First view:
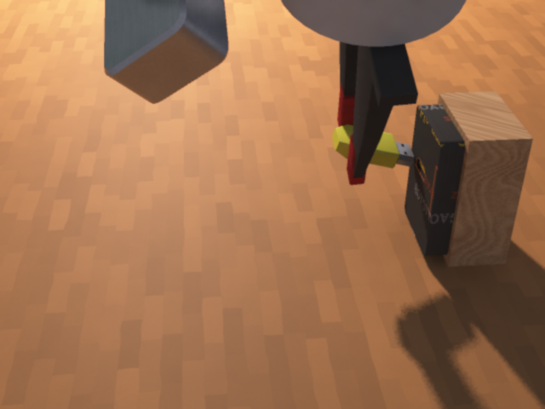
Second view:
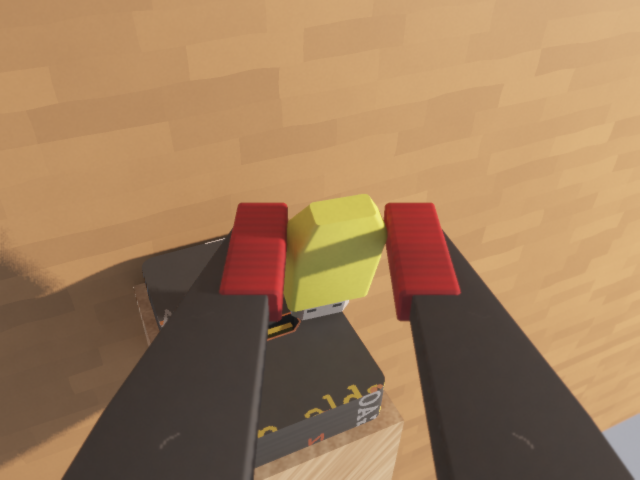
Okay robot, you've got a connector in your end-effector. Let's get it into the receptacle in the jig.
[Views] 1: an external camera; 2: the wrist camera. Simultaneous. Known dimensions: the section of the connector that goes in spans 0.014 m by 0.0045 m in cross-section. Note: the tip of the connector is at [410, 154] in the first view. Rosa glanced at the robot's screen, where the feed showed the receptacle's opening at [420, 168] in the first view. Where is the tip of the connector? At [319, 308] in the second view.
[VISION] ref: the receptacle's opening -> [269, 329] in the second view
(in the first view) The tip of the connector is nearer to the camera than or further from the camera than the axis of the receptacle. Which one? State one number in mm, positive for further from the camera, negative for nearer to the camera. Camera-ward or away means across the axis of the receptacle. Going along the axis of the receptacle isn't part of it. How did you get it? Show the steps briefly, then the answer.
The first view: leading end at [410, 154], receptacle at [420, 168]
The second view: leading end at [319, 308], receptacle at [269, 329]
Let g be the gap along the axis, d the offset away from the first view's camera, and s the offset downward in the first view
s ≈ -6.6 mm
In the first view it looks 4.7 mm out along the axis: 0.96 g + 0.27 d = 4.7
In the second view it looks 12.1 mm across the axis (right is positive): 0.65 d - 0.76 s = 12.1
Solving: g = 1.8 mm, d = 10.9 mm
Answer: 10.9

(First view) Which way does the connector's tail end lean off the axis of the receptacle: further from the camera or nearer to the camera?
Nearer

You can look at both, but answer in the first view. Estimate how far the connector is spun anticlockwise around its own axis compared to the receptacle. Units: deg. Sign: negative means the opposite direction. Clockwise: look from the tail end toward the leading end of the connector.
-7
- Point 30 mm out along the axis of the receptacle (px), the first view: [357, 170]
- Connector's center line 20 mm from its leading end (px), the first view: [371, 146]
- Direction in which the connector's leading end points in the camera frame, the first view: [0.95, 0.17, 0.25]
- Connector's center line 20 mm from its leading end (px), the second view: [330, 263]
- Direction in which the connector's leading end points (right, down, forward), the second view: [-0.11, 0.57, 0.82]
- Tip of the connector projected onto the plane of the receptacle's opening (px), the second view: [319, 313]
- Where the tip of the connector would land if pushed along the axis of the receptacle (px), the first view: [414, 154]

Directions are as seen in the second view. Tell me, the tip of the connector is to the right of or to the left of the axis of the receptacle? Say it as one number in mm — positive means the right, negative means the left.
11.8

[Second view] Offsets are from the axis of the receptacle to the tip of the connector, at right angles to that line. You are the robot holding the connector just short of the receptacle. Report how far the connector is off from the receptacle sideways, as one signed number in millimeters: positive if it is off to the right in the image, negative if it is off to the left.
+11.8 mm
